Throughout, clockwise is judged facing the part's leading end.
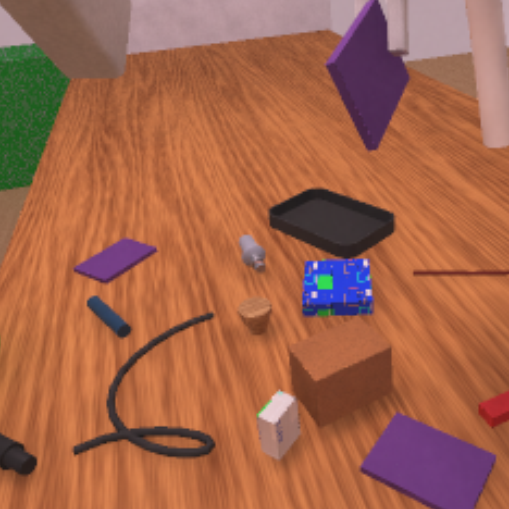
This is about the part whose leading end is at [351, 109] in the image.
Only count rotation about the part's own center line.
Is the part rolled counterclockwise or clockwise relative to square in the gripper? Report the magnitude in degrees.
12 degrees counterclockwise
